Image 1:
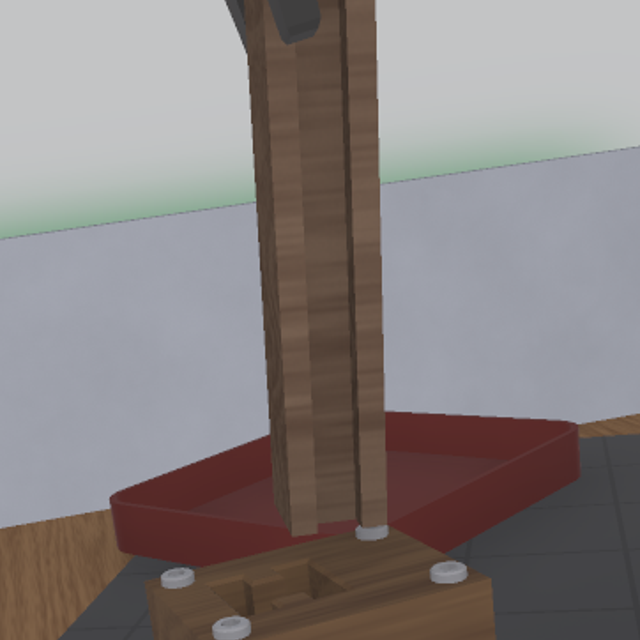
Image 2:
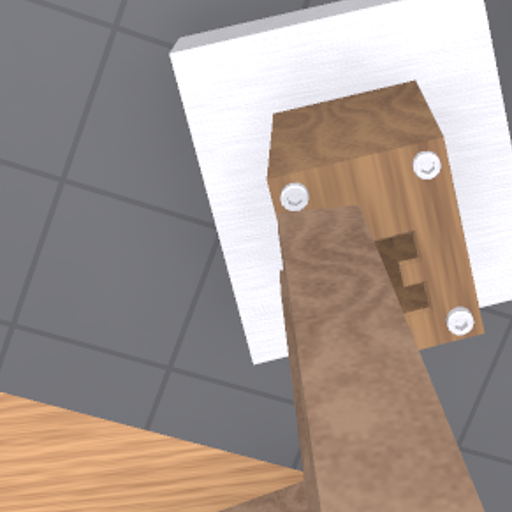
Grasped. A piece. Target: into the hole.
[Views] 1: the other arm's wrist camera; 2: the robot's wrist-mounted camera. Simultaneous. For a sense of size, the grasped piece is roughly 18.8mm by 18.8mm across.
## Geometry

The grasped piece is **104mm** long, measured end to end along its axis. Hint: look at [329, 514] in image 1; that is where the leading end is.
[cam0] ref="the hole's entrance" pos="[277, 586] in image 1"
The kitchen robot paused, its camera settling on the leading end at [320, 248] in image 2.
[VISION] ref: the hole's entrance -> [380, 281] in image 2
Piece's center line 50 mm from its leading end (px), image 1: [318, 259]
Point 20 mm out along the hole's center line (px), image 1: [264, 484]
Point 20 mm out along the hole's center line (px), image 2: [390, 332]
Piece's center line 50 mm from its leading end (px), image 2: [354, 385]
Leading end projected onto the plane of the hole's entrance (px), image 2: [319, 231]
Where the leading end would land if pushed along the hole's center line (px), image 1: [333, 550]
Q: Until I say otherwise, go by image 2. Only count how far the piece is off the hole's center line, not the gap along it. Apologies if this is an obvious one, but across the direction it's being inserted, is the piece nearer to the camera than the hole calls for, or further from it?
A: nearer
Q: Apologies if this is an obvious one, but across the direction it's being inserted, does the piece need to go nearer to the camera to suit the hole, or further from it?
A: further
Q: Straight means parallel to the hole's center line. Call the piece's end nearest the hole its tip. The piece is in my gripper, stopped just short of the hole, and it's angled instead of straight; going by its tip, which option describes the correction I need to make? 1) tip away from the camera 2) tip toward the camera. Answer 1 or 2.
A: 2
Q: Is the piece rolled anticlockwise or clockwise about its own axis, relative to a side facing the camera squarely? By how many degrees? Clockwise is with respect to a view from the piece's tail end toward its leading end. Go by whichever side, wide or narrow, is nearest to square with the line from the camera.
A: Clockwise, 12°
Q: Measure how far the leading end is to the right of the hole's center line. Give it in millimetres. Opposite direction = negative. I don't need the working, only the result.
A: -13.2
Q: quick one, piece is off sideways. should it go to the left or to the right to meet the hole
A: to the right
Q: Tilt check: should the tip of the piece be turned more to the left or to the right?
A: right
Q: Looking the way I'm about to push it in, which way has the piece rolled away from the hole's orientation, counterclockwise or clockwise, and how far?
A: Clockwise, 11°.
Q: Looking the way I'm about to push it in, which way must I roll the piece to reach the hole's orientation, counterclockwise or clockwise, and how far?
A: Counterclockwise, 11°.
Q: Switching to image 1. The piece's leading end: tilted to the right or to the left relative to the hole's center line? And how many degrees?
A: Left, 4°
